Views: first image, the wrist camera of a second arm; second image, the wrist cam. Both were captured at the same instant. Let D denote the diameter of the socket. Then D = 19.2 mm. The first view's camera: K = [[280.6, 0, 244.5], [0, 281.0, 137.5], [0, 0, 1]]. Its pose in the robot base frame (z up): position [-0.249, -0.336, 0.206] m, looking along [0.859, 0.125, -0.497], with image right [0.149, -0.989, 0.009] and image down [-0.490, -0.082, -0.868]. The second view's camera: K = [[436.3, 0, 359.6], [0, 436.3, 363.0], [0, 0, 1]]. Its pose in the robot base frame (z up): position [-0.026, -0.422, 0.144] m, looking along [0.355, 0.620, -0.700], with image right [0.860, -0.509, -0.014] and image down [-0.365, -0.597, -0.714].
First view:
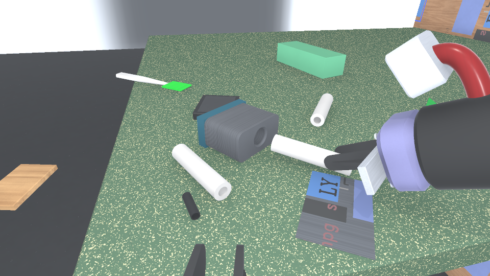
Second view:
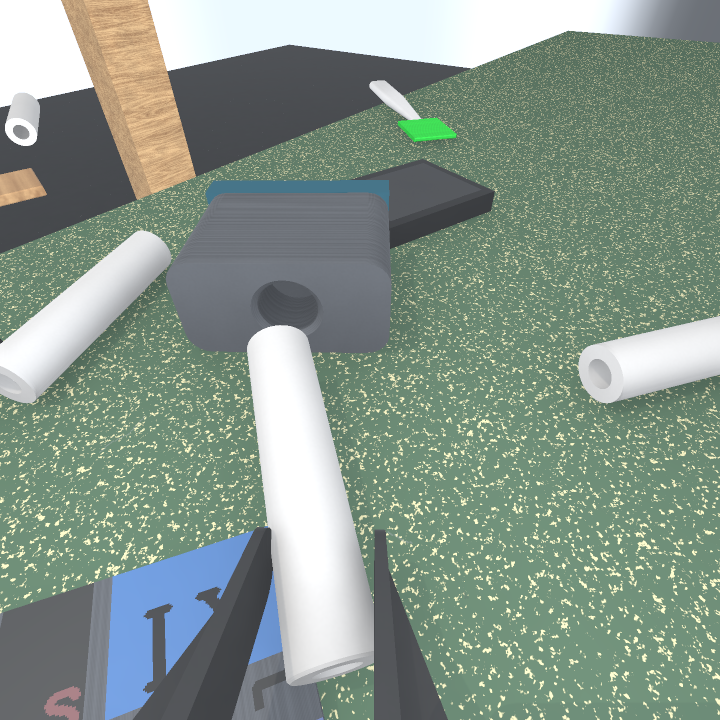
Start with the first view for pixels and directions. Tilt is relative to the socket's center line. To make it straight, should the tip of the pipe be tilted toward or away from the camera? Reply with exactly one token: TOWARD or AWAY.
AWAY
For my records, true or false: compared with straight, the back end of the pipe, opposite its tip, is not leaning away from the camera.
False
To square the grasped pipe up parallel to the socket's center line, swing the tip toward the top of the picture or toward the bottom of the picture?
up
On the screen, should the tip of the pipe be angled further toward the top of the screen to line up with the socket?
Yes
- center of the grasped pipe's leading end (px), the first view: x=273, y=142
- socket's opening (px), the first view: x=260, y=136
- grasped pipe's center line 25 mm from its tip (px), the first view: x=297, y=149
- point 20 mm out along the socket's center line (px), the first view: x=276, y=143
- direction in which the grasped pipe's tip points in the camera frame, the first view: [-0.90, -0.29, 0.32]
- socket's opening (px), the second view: x=287, y=311
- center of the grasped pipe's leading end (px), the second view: x=278, y=347
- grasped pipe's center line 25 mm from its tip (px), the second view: x=291, y=419
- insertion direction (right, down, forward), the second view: [0.03, -0.70, 0.71]
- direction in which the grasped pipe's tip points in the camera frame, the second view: [-0.25, -0.73, 0.63]
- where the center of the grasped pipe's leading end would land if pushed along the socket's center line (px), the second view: x=287, y=311
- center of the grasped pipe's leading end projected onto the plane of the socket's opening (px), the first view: x=260, y=136
